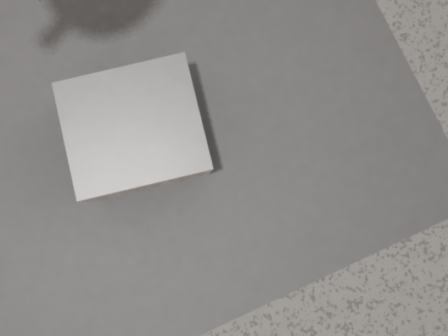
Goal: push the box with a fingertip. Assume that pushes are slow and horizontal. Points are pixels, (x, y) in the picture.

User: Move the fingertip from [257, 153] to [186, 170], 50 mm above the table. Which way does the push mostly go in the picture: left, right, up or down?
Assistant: left

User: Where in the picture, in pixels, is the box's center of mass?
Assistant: [136, 132]

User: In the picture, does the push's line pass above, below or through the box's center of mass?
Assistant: Below it

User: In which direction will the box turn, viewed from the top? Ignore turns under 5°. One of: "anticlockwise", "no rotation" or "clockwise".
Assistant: clockwise
